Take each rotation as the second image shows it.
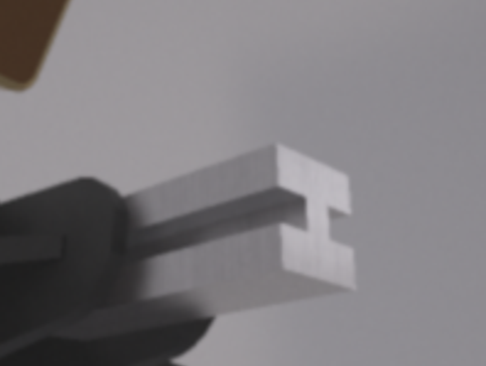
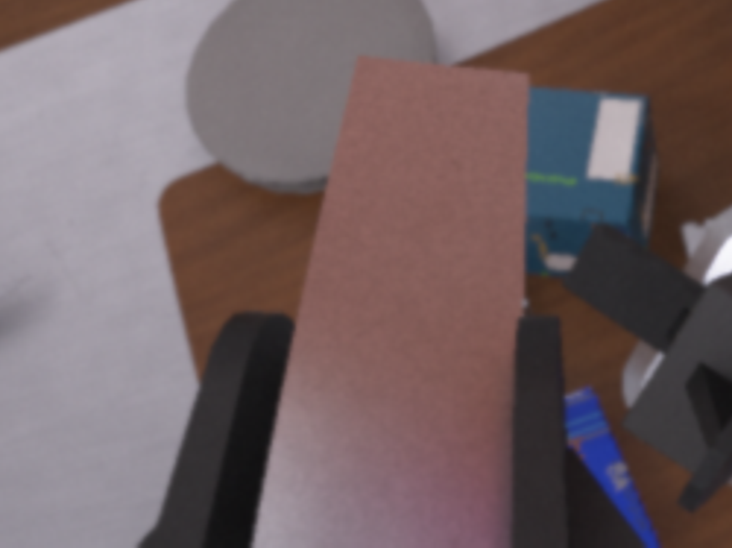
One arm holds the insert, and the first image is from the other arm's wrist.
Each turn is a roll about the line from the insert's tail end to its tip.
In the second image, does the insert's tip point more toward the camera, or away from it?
away
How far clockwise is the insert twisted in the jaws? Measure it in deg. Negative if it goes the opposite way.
9
